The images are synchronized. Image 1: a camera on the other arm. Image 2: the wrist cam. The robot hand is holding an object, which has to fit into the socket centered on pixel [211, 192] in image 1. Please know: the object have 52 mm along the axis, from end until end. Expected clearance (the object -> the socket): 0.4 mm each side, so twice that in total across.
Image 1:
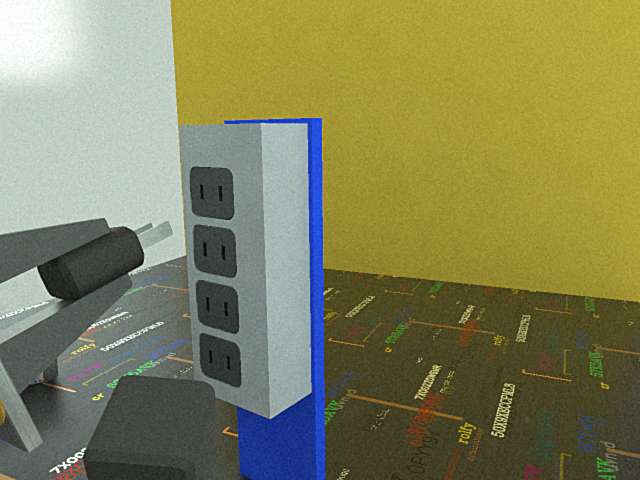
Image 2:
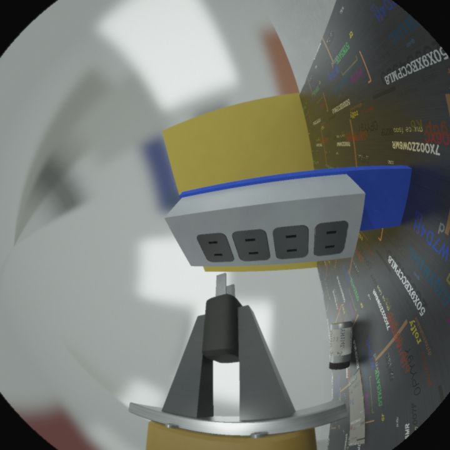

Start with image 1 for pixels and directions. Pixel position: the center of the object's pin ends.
[161, 228]
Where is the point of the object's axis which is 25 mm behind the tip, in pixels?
[113, 251]
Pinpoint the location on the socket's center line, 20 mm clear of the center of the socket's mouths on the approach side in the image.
[176, 197]
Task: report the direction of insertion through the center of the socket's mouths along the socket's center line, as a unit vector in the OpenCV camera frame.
[0.59, -0.16, 0.79]
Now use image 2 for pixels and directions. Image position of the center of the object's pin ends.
[225, 279]
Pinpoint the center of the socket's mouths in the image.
[215, 248]
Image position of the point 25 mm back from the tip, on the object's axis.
[225, 313]
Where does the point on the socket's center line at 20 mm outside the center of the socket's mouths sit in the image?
[207, 268]
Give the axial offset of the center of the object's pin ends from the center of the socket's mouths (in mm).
26.0
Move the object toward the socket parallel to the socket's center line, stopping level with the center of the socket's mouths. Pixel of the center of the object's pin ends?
[233, 252]
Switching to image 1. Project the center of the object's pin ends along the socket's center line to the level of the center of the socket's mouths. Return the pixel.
[206, 220]
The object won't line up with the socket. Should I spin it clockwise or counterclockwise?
Spin it 9° clockwise.
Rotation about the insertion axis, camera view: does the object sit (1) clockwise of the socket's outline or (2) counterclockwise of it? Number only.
2
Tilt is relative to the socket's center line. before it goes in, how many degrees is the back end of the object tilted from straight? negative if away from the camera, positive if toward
-2°
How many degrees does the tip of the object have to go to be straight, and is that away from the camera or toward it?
2°, away from the camera
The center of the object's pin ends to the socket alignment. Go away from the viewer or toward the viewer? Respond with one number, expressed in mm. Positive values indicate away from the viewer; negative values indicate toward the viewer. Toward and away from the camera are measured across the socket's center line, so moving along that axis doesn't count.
-6.4
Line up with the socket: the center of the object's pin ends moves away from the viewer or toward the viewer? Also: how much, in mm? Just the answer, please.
6.4 mm toward
